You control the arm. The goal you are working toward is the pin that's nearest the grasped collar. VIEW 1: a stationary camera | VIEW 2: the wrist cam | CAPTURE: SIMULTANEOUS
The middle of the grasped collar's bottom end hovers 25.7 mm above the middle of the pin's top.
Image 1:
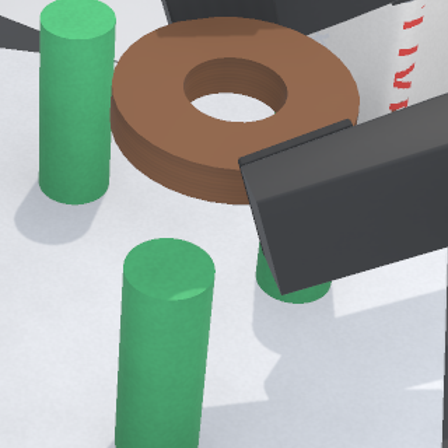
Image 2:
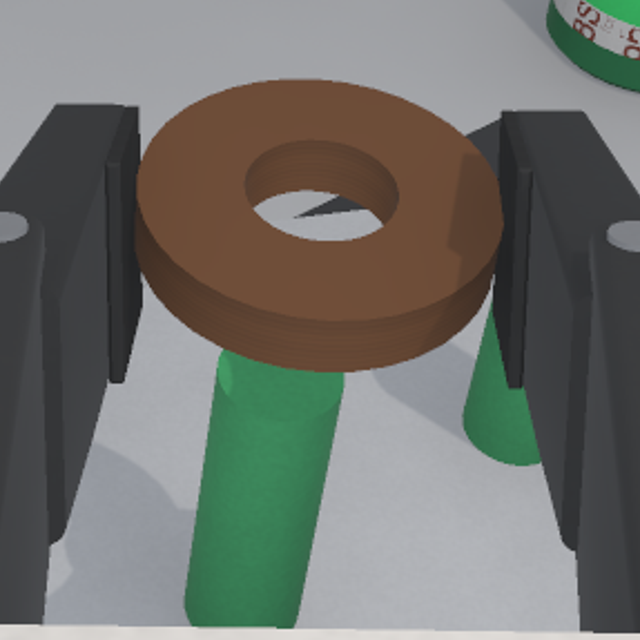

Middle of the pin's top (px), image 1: x=169, y=268
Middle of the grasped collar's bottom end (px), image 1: x=230, y=124
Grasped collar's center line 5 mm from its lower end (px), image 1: x=234, y=97
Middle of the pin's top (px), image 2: x=281, y=372
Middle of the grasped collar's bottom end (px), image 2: x=315, y=240
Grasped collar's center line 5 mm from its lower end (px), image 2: x=320, y=200
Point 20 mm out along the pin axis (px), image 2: x=305, y=231
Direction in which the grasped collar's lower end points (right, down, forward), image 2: [-0.10, 0.84, 0.53]
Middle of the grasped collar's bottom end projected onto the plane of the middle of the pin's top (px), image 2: x=282, y=427
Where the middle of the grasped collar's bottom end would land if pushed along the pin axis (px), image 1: x=217, y=259

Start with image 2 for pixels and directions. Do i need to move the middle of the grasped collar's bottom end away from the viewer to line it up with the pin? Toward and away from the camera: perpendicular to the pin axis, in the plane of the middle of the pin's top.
Yes

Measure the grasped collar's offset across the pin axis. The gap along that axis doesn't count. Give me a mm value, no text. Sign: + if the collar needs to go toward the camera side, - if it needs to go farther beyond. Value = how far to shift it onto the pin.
-8

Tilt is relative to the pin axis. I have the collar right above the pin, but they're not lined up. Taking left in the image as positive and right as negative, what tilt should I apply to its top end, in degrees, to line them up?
-2.0°

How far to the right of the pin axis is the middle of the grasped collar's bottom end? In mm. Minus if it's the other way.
1

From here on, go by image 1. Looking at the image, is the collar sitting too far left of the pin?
No

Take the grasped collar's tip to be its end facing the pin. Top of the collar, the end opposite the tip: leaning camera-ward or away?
Camera-ward

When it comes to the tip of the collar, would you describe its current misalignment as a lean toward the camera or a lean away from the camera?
Away
